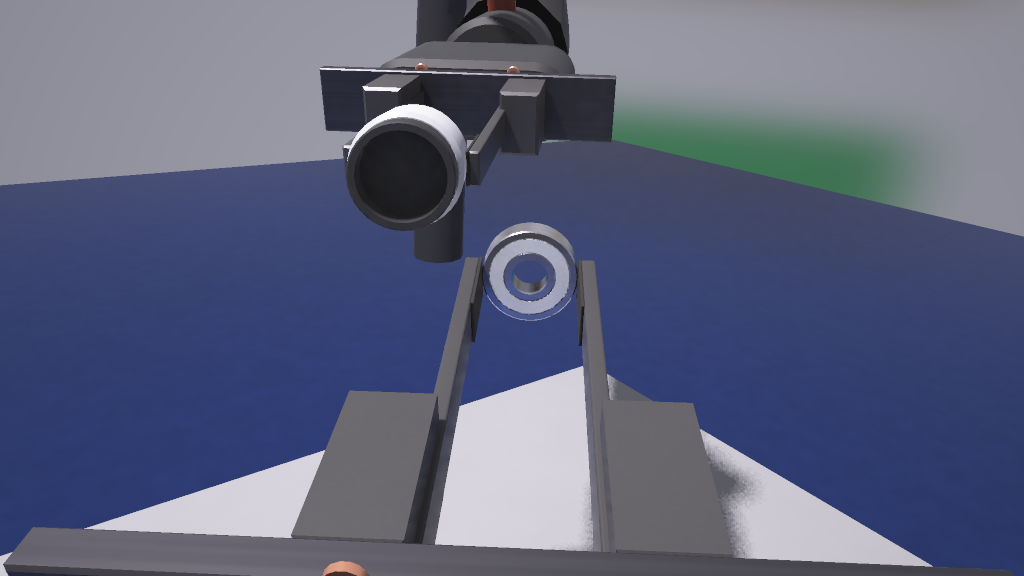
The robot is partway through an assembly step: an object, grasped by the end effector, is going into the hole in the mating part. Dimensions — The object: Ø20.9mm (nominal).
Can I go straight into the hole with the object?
No. Swing the object's tail end 4 degrees right and 3 degrees toward the top of the picture, pivoting on its leading end. Shift the object 29.7 mm left and 18.2 mm toward the top of the picture. Then push it straight in.
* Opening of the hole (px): [400, 177]
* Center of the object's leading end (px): [530, 267]
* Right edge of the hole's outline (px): [447, 177]
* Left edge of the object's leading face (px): [484, 266]
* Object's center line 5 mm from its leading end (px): [529, 275]
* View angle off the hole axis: 13 degrees
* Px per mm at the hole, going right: 4.3
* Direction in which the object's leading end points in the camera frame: [0.05, -0.38, 0.93]
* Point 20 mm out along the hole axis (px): [387, 194]

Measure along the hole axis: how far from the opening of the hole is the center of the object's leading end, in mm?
Hard to tell from nearly end-on: roughly 7 to 24 mm. A side view would settle it.
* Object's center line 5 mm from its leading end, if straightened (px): [531, 273]
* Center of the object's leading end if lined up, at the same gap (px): [393, 187]
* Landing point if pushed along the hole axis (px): [528, 252]
